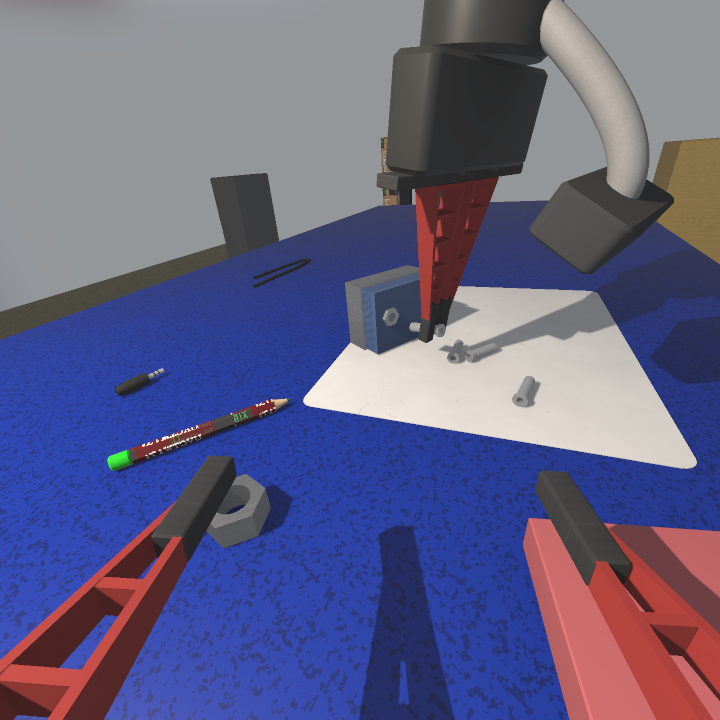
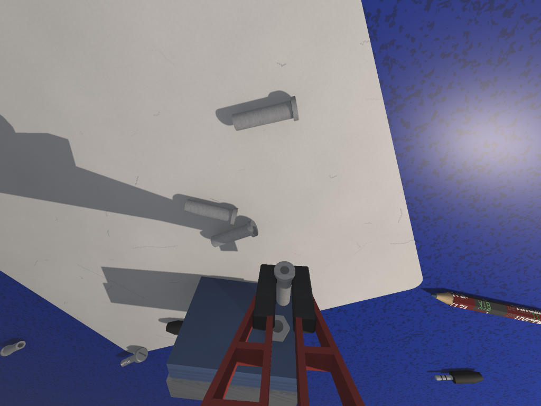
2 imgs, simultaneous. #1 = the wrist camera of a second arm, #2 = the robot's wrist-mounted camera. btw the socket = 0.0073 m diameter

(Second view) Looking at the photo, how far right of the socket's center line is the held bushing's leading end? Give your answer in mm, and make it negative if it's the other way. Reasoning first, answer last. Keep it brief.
Leading end at [283, 299], socket at [277, 326]
Gap along the axis ≈ 23.2 mm
Pushed straight in, it lands at [277, 324]
Its miss has a component of 0.5 px left
Scale that way ≈ 1.79 px/mm
Offset = 0.5 / 1.79 = 0.3 mm
Final answer: -0.3

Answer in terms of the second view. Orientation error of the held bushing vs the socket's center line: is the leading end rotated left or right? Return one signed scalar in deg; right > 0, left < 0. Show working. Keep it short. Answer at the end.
Leading end at [283, 299]
20 mm back along its center line: [284, 278]
If it were straight, that would be at [289, 272]
The difference has a component of 3.9 px left
At about 2.19 px/mm, that's 3.9 / 2.19 = 1.8 mm
Its back end leans asin(1.8 / 20) = 5° that way, so its leading end points right
Final answer: 5

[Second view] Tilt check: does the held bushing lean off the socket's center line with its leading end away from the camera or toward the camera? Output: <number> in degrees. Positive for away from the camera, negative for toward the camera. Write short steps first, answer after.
If it were straight, the held bushing would be seen about 36° from end-on
It's seen about 26° from end-on
Its back end leans 36 - 26 = 10° toward the camera, so its leading end points away from the camera
Final answer: 10
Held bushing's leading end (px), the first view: [412, 326]
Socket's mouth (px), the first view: [392, 317]
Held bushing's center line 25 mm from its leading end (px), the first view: [440, 330]
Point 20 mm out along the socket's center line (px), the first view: [409, 324]
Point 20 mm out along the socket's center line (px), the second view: [282, 304]
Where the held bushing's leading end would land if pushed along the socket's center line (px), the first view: [392, 318]

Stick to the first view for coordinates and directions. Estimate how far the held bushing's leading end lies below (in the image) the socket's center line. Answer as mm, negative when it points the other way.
0.8
